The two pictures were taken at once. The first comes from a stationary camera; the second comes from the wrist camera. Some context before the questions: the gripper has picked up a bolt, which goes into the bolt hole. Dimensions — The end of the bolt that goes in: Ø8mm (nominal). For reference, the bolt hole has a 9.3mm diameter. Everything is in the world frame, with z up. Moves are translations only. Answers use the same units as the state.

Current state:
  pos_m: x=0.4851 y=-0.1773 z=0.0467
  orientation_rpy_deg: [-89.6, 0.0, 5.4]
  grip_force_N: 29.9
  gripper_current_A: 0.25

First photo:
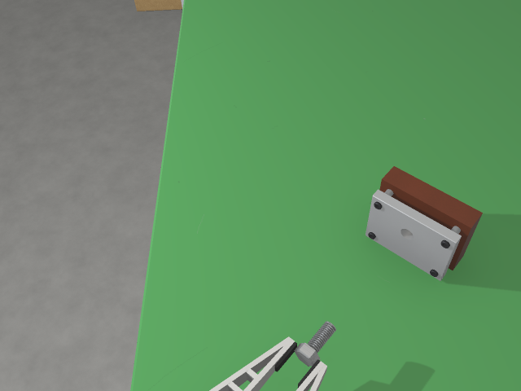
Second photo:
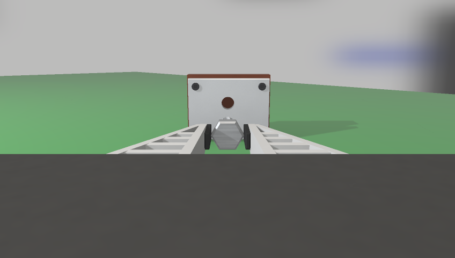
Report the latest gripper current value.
0.25 A
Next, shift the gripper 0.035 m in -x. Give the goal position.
x=0.4501 y=-0.1773 z=0.0467
